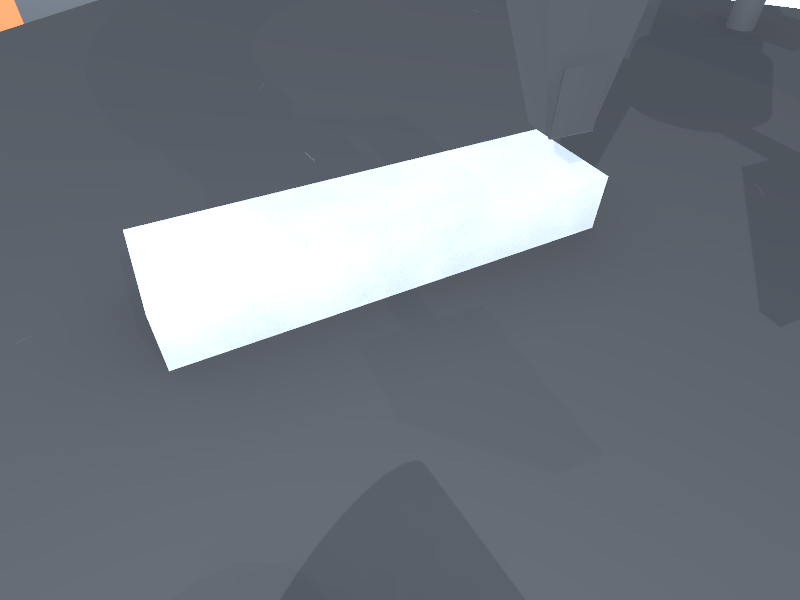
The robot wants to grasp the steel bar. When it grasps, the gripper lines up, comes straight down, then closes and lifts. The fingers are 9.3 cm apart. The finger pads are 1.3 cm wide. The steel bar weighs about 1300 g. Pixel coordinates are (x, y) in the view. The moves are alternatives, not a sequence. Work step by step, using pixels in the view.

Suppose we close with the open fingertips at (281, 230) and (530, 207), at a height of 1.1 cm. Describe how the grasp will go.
Way in: a finger hits the steel bar at (544, 191).
Answer: A finger hits the steel bar on the way in.

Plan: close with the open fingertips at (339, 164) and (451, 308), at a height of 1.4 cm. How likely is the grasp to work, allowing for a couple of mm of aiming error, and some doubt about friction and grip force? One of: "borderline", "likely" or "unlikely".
Way in: clear.
The fingers overlap it by 0.9 cm from their tips.
Width at the pads: 4.2 cm
Once gripped, the pads press on it head-on.
Weight: about 1300 g
Center of mass: (385, 228), 0.1 cm horizontally from the middle of where it's gripped
The pads can hold that.
Answer: likely

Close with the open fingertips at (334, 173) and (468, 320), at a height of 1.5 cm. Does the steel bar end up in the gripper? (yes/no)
Way in: clear.
The fingers overlap it by 0.8 cm from their tips.
Width at the pads: 4.2 cm
Once gripped, the pads press on it head-on.
Weight: about 1300 g
Center of mass: (385, 228), 0.3 cm horizontally from the middle of where it's gripped
The pads can hold that.
Answer: yes

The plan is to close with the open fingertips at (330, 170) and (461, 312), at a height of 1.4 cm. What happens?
Way in: clear.
The fingers overlap it by 0.9 cm from their tips.
Width at the pads: 4.2 cm
Once gripped, the pads press on it head-on.
Weight: about 1300 g
Center of mass: (385, 228), 0.2 cm horizontally from the middle of where it's gripped
The pads can hold that.
Answer: It's held firmly, and lifts cleanly.

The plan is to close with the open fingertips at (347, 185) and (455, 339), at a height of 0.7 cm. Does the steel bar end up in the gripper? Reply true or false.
Way in: clear.
The fingers overlap it by 1.6 cm from their tips.
Width at the pads: 4.3 cm
Once gripped, the pads press on it head-on.
Weight: about 1300 g
Center of mass: (385, 228), 0.2 cm horizontally from the middle of where it's gripped
The pads can hold that.
Answer: true

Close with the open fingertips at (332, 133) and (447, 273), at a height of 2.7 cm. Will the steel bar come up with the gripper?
Way in: clear.
Between the pads: nothing. They close 0.4 cm short of it.
Answer: No

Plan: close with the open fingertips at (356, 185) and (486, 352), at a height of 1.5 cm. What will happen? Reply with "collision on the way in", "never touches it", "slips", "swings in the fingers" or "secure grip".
Way in: clear.
The fingers overlap it by 0.8 cm from their tips.
Width at the pads: 4.2 cm
Once gripped, the pads press on it head-on.
Weight: about 1300 g
Center of mass: (385, 228), 0.1 cm horizontally from the middle of where it's gripped
The pads can hold that.
Answer: secure grip

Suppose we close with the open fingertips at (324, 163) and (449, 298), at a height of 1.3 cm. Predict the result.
Way in: clear.
The fingers overlap it by 1.0 cm from their tips.
Width at the pads: 4.2 cm
Once gripped, the pads press on it head-on.
Weight: about 1300 g
Center of mass: (385, 228), 0.2 cm horizontally from the middle of where it's gripped
The pads can hold that.
Answer: It's held firmly, and lifts cleanly.
